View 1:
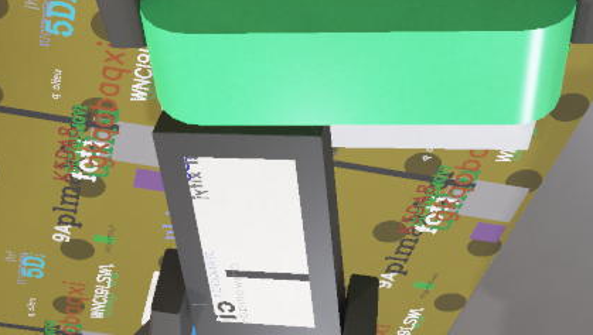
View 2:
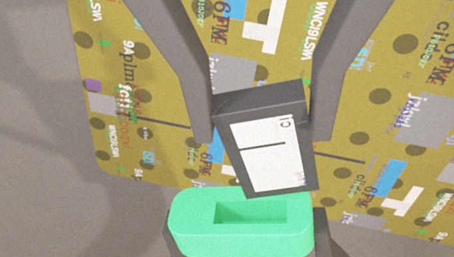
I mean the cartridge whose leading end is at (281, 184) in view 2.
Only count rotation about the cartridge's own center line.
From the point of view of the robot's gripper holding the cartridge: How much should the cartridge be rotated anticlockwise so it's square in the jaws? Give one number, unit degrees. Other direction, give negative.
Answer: -3
